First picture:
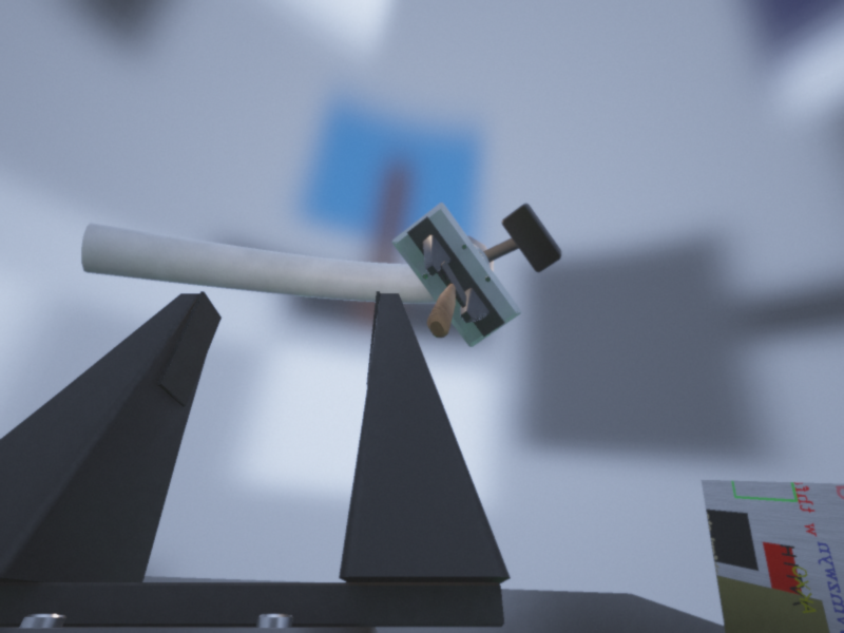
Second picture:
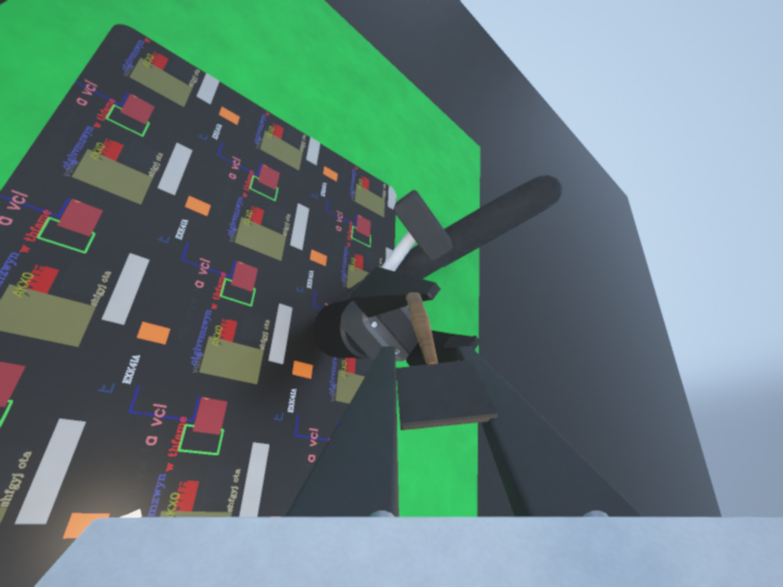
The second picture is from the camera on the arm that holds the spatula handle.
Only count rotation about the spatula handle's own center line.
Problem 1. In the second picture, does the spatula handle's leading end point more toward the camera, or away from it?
away
